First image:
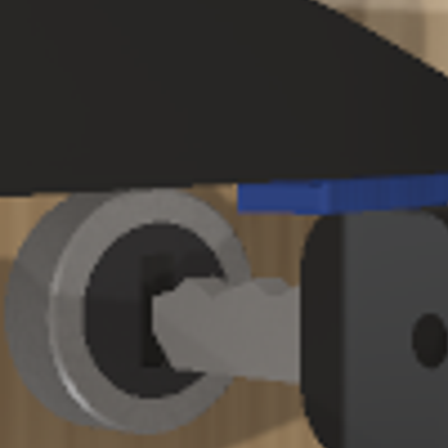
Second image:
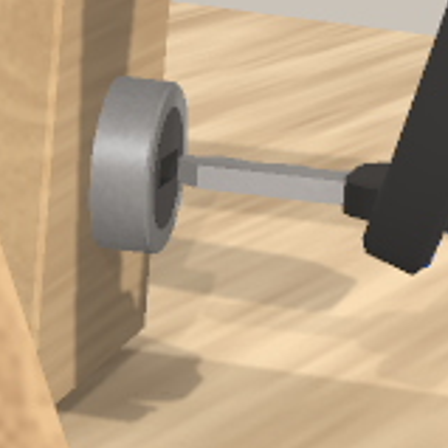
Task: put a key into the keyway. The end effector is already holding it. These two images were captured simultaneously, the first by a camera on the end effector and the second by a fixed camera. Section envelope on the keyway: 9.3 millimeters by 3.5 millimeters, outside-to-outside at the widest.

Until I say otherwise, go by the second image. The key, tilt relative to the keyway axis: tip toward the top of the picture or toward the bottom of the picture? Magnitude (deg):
0 degrees
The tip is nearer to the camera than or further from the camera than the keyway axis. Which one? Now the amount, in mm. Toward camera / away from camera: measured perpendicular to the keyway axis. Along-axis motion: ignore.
0 mm
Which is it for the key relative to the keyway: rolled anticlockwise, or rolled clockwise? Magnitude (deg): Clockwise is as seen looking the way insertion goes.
0 degrees
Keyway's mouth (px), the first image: (157, 310)
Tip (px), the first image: (166, 312)
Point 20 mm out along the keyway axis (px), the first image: (307, 325)
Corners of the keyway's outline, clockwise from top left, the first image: (139, 254), (175, 253), (175, 365), (139, 368)
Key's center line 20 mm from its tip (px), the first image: (317, 326)
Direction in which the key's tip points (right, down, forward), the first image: [-0.70, 0.02, 0.71]
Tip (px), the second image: (180, 168)
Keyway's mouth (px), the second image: (168, 168)
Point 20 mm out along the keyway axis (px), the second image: (334, 188)
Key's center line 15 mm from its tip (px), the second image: (305, 182)
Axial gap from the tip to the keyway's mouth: 1 mm
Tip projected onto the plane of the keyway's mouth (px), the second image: (168, 166)
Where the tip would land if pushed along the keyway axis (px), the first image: (155, 311)
